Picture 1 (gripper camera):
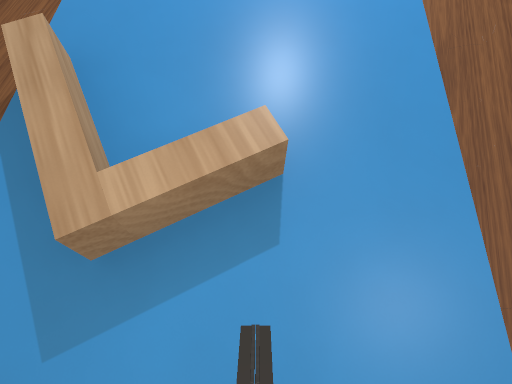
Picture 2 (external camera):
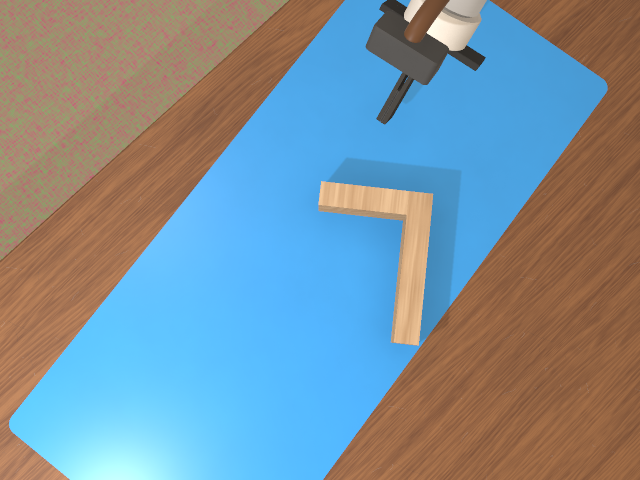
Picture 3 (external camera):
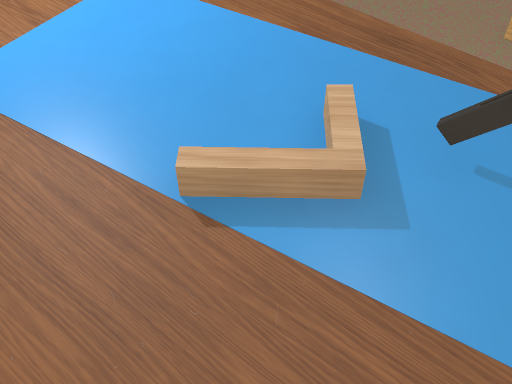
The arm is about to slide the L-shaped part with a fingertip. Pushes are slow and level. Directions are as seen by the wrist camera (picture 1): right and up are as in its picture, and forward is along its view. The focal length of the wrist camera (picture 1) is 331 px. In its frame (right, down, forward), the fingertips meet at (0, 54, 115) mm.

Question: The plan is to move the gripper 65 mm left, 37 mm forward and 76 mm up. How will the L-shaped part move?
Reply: It slides along with almost no turn.

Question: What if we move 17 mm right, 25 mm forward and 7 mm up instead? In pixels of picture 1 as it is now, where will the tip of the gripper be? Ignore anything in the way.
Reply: (296, 302)
